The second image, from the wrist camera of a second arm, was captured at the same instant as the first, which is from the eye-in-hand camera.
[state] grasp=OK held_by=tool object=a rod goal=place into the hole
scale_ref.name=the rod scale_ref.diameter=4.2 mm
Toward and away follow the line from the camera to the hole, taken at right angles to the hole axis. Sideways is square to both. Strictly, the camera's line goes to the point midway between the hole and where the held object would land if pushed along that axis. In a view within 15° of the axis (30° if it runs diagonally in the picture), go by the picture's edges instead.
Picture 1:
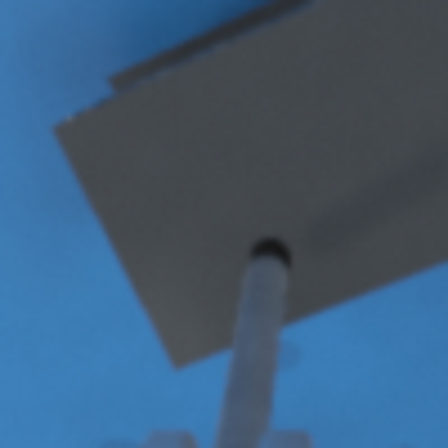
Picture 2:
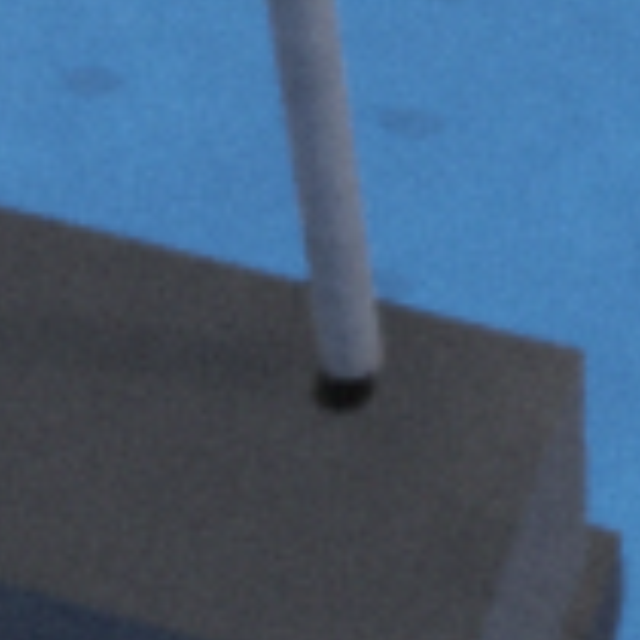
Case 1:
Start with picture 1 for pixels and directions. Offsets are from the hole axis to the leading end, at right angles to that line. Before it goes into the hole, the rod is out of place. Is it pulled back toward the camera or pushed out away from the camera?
Pushed out
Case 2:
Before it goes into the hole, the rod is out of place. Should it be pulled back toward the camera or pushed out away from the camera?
Pulled back
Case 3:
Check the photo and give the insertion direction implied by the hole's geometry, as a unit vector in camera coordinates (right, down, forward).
[0.10, -0.31, 0.94]
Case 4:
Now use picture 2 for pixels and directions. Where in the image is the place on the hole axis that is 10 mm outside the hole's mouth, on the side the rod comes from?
[331, 309]
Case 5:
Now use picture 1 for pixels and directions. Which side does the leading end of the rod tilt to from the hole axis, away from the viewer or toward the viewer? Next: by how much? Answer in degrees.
toward, 1°
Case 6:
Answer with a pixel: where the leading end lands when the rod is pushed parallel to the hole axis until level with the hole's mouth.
[270, 269]
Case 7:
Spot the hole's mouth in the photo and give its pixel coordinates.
[270, 258]
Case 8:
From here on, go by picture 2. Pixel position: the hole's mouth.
[342, 384]
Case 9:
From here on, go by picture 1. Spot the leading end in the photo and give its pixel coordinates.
[266, 275]
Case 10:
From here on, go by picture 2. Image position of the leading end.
[351, 355]
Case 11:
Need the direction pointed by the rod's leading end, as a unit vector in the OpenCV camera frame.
[0.14, 0.63, 0.76]
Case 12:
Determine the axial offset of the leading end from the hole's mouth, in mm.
2.5 mm
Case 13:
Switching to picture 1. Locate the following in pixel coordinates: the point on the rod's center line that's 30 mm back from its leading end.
[246, 413]
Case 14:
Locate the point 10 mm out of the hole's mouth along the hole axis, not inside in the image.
[253, 286]
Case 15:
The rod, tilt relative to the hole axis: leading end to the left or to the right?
left
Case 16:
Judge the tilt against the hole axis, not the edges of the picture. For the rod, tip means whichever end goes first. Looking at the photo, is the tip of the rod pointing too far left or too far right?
It's pointing too far left.
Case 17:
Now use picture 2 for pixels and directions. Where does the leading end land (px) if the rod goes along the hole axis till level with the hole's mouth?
[354, 374]
